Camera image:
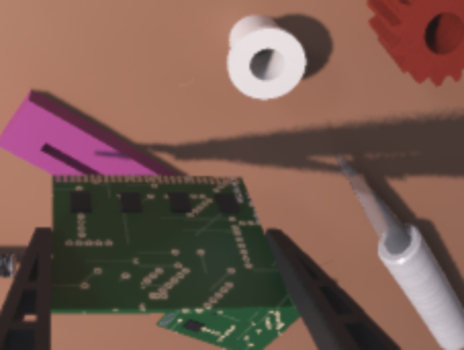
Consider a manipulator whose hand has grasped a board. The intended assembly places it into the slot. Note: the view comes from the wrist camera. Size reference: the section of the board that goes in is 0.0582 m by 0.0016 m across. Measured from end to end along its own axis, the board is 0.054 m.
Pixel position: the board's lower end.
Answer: (148, 177)
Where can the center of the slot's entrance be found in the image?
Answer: (120, 189)
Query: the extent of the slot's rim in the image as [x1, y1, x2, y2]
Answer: [39, 142, 192, 231]
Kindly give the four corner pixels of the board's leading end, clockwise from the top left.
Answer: (54, 174), (238, 176), (237, 181), (54, 178)
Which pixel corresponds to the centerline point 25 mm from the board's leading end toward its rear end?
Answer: (160, 231)
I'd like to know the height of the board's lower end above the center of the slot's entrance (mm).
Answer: 13
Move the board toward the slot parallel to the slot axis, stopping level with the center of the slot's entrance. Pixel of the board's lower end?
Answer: (147, 151)
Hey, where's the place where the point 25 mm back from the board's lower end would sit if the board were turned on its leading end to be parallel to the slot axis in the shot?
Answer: (151, 234)
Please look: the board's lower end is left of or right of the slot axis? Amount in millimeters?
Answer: 9 mm right
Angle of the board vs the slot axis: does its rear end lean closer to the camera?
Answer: Yes
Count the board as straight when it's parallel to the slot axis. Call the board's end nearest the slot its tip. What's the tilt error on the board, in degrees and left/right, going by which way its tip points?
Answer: 6° left
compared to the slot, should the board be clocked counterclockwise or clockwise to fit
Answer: clockwise
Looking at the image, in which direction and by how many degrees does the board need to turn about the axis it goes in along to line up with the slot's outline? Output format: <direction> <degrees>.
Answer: clockwise 31
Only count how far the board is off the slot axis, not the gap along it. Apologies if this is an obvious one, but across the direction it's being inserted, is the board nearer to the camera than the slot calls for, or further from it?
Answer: nearer
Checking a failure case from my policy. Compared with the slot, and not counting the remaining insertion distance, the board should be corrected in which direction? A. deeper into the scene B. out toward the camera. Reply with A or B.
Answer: A
